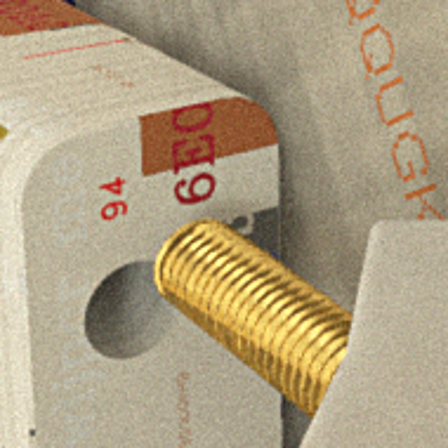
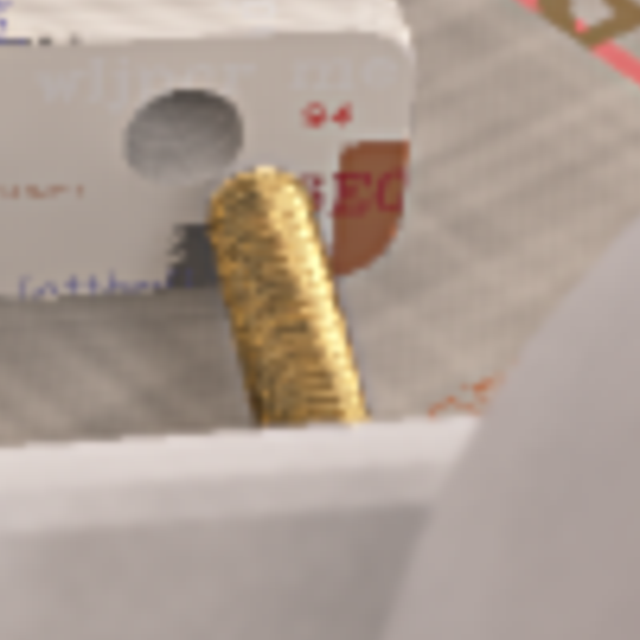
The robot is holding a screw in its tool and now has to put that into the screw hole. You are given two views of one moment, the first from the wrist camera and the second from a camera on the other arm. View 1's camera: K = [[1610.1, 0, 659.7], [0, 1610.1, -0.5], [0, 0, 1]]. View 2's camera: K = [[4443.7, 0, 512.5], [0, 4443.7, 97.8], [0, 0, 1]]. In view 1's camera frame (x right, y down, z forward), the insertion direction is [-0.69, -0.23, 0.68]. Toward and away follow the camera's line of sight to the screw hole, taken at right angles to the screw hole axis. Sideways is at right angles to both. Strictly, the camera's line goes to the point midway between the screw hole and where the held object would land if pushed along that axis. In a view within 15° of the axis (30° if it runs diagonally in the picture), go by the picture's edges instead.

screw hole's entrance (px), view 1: (134, 309)
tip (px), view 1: (195, 260)
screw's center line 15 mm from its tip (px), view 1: (289, 332)
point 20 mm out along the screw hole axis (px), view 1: (257, 404)
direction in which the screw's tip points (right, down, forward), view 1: [-0.68, -0.26, 0.68]
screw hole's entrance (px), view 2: (184, 138)
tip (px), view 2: (258, 209)
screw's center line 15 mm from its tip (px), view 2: (291, 339)
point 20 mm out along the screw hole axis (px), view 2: (233, 313)
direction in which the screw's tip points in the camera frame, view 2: [-0.20, -0.59, 0.79]
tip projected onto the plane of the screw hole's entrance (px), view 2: (248, 174)
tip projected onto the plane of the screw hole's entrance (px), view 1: (172, 244)
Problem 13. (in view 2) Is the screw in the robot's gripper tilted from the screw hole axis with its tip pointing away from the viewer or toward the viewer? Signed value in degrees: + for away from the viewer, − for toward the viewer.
1
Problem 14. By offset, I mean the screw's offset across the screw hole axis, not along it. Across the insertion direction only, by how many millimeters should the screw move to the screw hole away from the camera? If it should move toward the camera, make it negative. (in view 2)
-5.0 mm
